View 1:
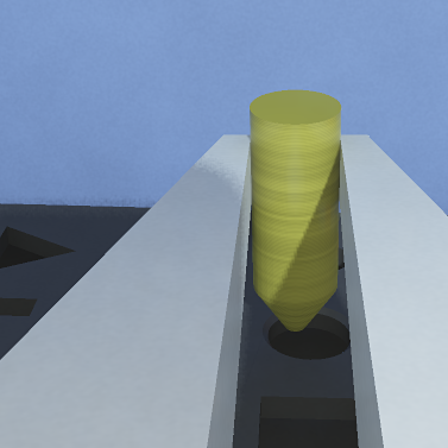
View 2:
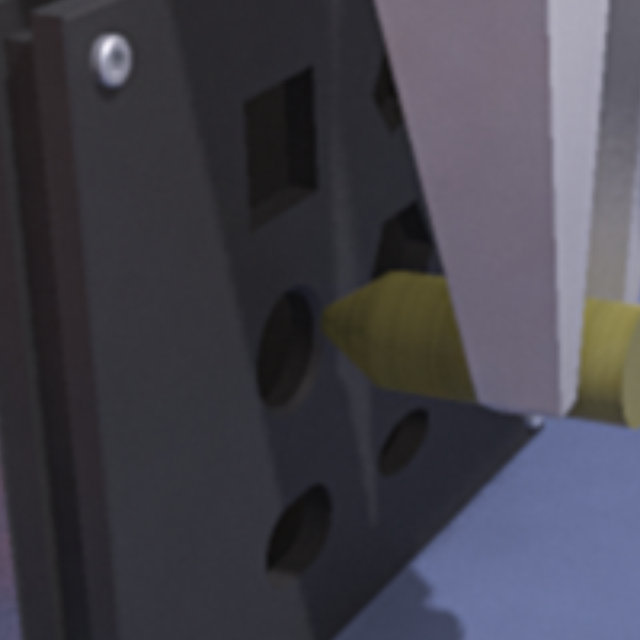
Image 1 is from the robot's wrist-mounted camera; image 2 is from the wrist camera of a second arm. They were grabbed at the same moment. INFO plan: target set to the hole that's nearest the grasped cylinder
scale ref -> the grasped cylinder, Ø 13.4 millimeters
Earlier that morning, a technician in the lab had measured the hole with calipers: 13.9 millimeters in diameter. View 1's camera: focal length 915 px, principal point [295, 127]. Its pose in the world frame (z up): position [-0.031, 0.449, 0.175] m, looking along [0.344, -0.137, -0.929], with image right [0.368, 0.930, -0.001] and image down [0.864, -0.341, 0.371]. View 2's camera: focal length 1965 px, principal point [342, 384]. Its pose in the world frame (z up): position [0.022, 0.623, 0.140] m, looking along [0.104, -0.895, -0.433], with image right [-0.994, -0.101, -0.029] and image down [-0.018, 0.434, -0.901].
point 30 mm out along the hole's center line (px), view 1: [316, 167]
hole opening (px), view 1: [309, 331]
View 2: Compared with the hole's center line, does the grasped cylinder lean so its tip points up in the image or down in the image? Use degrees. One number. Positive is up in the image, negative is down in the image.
-2.4
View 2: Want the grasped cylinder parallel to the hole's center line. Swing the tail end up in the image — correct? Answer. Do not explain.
no
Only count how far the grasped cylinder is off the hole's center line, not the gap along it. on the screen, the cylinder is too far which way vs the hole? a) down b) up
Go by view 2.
b
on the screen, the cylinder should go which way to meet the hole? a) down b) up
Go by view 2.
a
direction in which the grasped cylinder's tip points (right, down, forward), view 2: [-0.89, -0.15, 0.44]
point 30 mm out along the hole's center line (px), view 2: [528, 400]
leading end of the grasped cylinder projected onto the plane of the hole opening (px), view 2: [300, 315]
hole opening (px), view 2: [291, 351]
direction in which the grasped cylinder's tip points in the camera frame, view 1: [0.00, 0.92, 0.40]
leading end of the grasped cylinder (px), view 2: [327, 320]
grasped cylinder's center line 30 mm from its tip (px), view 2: [571, 357]
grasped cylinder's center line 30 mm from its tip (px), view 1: [295, 157]
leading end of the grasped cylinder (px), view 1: [295, 325]
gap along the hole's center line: 3.6 mm
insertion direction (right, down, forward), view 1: [-0.03, 0.93, 0.37]
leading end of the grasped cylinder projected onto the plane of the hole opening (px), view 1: [294, 343]
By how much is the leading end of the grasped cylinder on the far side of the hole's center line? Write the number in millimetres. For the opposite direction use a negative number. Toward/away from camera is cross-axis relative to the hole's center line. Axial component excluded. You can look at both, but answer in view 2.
0.5
